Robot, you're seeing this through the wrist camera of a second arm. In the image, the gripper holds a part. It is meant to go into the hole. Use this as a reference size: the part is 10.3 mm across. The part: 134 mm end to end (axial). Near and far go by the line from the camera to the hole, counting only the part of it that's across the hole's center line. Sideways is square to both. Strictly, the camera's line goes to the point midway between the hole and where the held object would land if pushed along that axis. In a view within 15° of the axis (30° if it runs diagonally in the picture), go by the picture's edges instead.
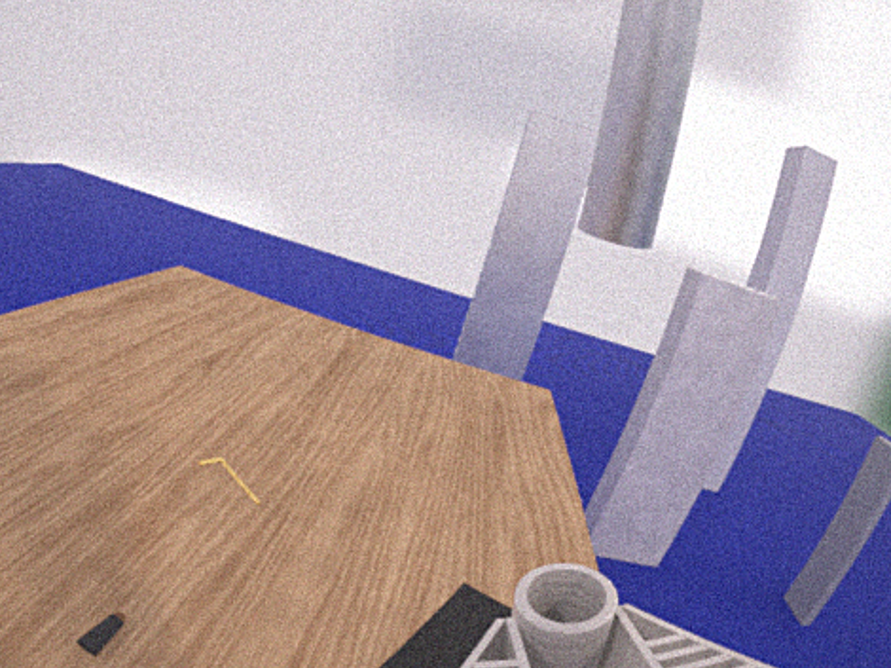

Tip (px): (614, 236)
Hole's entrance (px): (566, 594)
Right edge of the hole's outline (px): (606, 599)
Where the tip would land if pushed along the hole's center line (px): (566, 601)
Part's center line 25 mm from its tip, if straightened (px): (616, 43)
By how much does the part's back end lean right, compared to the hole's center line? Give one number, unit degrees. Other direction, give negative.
12
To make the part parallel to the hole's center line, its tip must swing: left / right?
Right
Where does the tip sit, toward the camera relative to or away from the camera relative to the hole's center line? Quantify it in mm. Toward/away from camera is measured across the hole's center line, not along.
Toward, 1.8 mm
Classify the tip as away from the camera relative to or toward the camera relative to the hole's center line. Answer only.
Toward
